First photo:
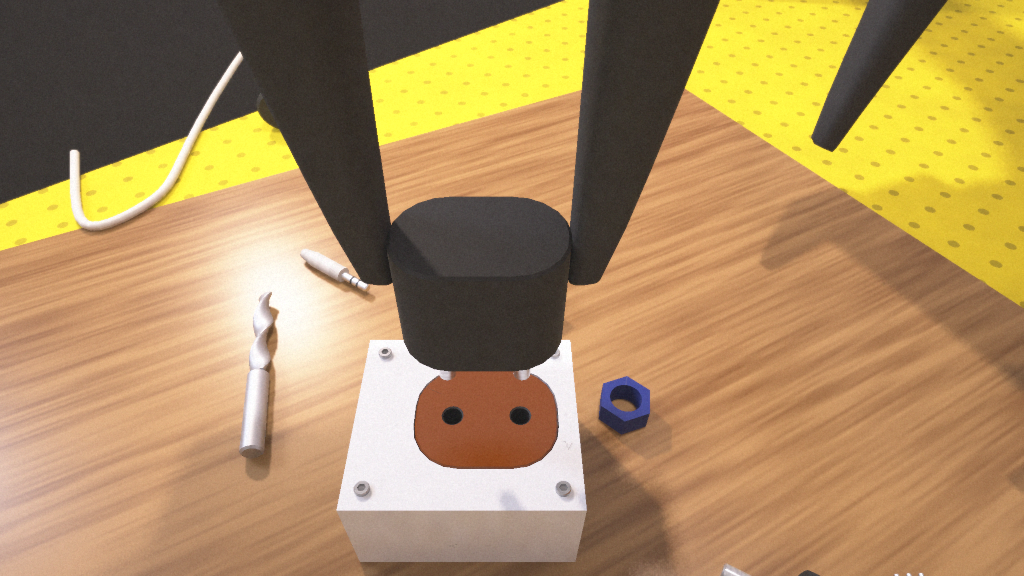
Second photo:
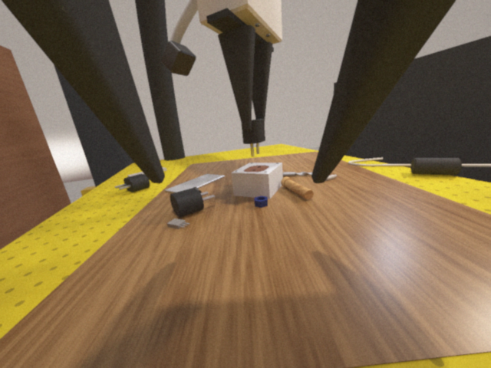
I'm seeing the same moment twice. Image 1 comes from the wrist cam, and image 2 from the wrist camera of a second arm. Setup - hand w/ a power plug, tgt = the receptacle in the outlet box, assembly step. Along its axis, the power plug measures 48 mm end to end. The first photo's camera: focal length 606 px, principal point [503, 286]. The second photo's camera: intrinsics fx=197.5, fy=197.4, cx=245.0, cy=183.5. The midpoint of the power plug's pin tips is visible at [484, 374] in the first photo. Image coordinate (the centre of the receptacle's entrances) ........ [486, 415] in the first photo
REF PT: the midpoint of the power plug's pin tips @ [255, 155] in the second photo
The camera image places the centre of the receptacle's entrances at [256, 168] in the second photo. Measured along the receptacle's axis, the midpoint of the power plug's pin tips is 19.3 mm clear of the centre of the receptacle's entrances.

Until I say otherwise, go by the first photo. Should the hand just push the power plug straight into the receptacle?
Yes. It's lined up and straight, so guide it straight in.
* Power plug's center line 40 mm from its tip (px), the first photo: [480, 261]
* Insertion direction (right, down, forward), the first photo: [0.00, 0.70, 0.72]
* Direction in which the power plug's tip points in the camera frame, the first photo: [0.00, 0.70, 0.72]
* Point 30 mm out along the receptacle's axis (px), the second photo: [254, 147]
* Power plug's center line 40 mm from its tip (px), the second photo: [253, 125]
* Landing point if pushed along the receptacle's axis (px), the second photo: [256, 168]
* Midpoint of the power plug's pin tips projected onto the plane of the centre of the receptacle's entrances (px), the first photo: [486, 415]
